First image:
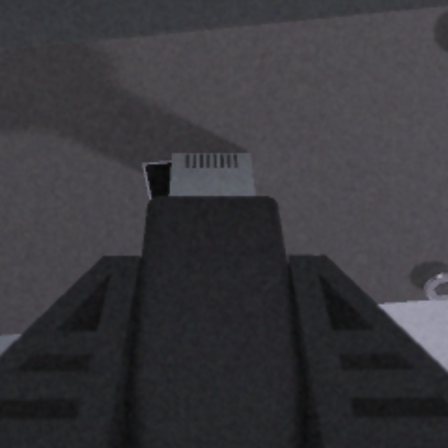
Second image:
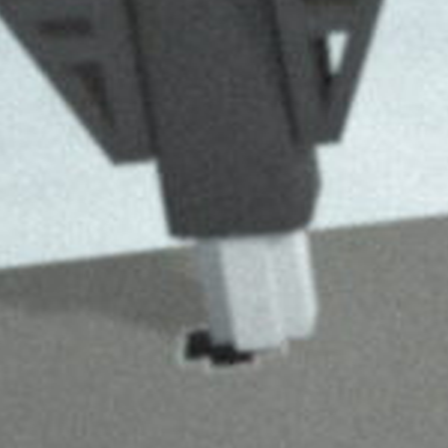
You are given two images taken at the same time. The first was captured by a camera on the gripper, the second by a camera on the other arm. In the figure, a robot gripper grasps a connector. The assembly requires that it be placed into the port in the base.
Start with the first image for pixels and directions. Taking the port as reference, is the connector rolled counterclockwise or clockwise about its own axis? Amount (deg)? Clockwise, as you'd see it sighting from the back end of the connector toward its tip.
Clockwise, 6°
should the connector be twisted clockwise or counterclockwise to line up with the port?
counterclockwise
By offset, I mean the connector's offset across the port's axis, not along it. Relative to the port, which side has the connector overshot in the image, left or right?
Right
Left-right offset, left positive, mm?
-3.6 mm
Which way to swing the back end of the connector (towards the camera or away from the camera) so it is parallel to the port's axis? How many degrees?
Away, 4°
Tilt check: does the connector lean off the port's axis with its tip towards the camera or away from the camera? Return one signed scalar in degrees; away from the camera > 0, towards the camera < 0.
4
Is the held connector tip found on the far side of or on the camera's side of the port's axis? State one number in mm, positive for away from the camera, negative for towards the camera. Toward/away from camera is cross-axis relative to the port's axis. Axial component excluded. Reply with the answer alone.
-1.9
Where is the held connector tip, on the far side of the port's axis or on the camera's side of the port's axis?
Camera's side
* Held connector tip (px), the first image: (211, 170)
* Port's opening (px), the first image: (187, 179)
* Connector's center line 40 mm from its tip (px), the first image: (215, 400)
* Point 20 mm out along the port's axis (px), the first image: (185, 279)
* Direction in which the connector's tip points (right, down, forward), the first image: [-0.02, -0.52, 0.86]
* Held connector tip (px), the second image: (265, 327)
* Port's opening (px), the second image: (233, 340)
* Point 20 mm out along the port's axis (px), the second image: (206, 191)
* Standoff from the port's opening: 0.4 mm
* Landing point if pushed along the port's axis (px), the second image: (265, 330)
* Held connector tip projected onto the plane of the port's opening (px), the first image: (211, 169)
